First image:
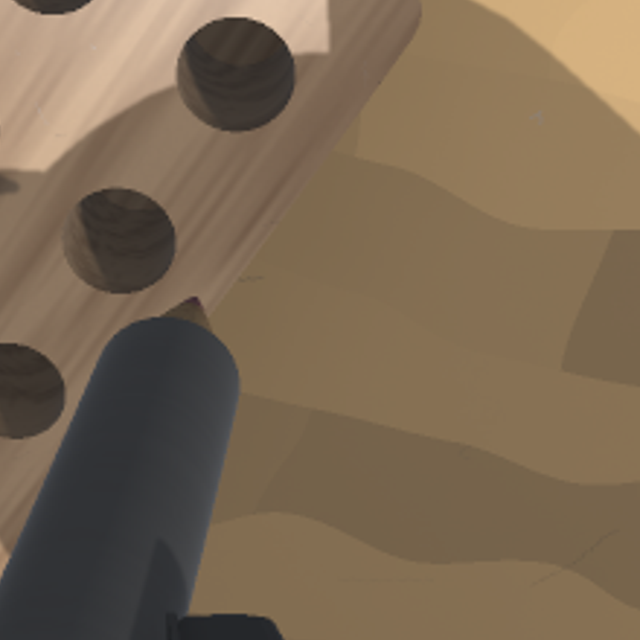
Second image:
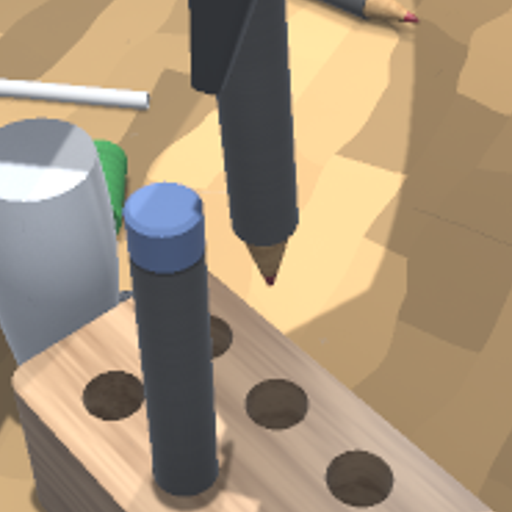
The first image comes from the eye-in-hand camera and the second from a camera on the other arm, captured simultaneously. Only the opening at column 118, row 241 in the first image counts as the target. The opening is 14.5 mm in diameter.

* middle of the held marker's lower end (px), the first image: [194, 302]
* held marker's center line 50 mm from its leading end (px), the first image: [113, 544]
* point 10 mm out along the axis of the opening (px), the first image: [110, 273]
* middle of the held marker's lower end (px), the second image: [270, 284]
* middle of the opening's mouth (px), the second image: [276, 403]
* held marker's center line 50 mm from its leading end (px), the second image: [255, 114]
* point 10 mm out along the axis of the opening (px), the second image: [276, 375]
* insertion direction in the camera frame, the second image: [0.04, 0.74, 0.67]
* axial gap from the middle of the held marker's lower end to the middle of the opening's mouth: 26.7 mm
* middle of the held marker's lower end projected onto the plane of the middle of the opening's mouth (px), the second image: [271, 363]
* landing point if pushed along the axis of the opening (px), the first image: [205, 211]

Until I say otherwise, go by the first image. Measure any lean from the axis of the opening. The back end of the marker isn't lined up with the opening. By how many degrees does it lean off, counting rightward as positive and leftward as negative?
-4°

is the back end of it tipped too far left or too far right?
left

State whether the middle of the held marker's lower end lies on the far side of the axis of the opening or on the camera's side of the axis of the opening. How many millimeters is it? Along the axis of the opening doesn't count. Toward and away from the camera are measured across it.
camera's side, 6.2 mm

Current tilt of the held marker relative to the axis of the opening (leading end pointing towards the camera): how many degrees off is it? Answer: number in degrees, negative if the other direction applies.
-1

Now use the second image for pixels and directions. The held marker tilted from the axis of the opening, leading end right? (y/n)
yes
